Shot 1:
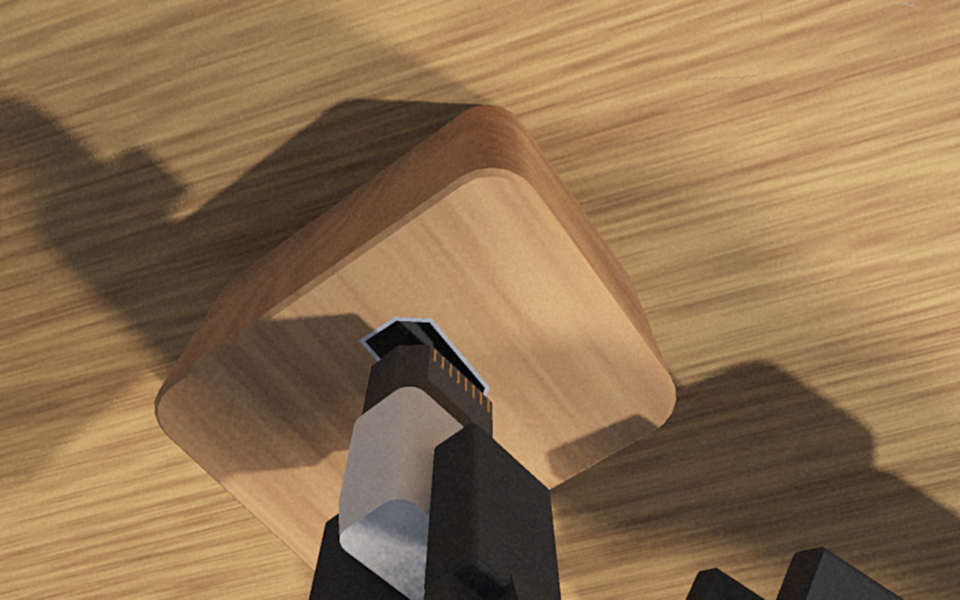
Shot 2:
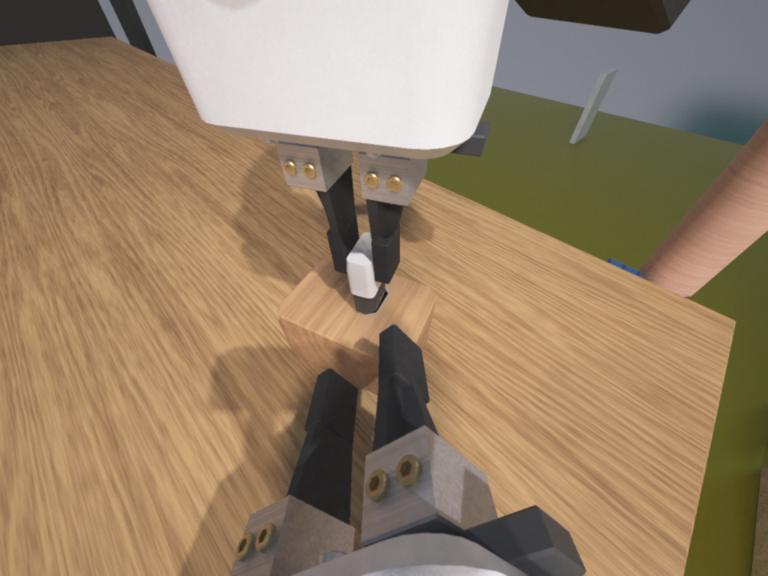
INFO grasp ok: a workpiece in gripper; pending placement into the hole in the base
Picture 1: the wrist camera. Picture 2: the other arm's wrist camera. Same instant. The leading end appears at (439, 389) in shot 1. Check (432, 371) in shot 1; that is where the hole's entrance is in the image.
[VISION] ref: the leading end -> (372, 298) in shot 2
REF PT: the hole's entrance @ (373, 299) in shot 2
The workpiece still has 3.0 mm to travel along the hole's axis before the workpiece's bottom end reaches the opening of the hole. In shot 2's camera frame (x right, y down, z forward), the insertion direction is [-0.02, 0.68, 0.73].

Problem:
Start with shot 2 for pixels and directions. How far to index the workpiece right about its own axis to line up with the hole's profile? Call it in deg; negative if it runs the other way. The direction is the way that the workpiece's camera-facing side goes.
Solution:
-5
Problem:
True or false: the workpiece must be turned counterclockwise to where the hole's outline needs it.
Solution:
False
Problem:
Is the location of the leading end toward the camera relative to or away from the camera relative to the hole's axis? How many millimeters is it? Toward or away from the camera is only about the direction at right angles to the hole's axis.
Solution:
Toward, 2.0 mm
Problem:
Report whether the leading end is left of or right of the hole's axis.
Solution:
Left
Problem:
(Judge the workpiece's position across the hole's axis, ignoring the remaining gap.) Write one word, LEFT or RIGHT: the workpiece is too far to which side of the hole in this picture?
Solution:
LEFT
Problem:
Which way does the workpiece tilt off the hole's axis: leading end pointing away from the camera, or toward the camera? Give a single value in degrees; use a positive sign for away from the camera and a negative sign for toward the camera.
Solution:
1
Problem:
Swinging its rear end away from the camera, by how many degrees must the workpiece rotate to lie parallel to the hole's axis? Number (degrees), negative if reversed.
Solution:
1
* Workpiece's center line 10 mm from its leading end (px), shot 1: (436, 426)
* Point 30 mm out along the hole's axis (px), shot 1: (422, 481)
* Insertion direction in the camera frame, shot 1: [-0.01, -0.45, 0.90]
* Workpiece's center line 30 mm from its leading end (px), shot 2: (368, 261)
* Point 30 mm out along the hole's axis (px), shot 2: (373, 262)
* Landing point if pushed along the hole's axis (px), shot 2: (372, 302)
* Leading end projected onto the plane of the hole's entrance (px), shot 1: (440, 380)
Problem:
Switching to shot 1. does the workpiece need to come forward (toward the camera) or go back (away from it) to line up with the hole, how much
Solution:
forward, 1.7 mm
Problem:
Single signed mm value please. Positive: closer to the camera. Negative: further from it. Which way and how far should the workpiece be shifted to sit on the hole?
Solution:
1.7
